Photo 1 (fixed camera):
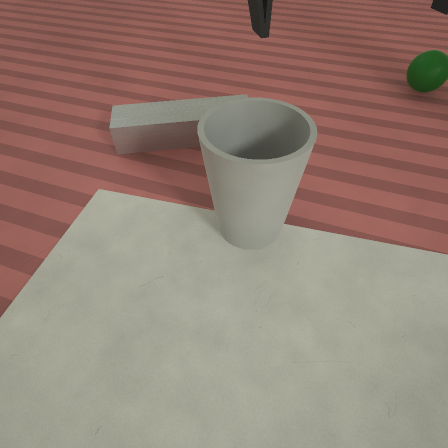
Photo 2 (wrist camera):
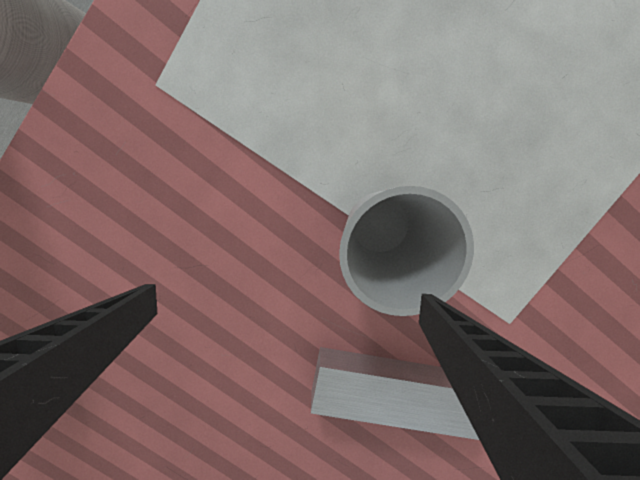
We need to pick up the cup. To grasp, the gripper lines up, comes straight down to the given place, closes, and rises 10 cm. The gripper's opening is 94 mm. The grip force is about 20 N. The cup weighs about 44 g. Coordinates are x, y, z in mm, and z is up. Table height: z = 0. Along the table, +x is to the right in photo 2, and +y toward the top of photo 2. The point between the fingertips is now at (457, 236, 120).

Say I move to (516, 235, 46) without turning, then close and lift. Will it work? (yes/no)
yes

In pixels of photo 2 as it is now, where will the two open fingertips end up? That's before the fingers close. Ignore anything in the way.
(321, 250) and (488, 256)

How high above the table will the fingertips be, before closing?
46 mm

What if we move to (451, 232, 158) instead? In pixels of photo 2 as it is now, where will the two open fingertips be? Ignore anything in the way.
(67, 372) and (435, 384)

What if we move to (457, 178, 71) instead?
(210, 367) and (388, 373)

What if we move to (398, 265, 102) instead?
(17, 211) and (259, 219)

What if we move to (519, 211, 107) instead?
(329, 345) and (559, 353)

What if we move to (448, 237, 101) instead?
(154, 278) and (384, 286)

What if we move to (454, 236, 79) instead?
(190, 265) and (390, 272)

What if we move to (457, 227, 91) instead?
(188, 293) and (400, 300)

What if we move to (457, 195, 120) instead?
(167, 399) and (413, 408)
